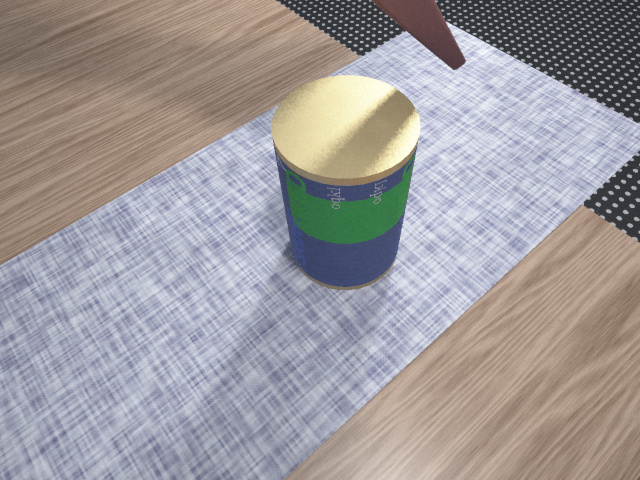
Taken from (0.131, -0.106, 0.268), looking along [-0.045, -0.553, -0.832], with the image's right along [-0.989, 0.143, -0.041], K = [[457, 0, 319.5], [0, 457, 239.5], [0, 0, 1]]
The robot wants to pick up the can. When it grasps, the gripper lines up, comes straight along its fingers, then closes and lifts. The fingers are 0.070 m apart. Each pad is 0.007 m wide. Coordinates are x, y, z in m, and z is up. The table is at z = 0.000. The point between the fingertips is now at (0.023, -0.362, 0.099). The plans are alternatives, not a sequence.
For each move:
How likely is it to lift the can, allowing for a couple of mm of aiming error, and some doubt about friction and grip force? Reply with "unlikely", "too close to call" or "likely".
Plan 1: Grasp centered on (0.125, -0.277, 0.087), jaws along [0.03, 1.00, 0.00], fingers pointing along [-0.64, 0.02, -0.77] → unlikely
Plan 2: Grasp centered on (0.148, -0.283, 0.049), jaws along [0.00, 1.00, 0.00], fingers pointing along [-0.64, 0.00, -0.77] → unlikely
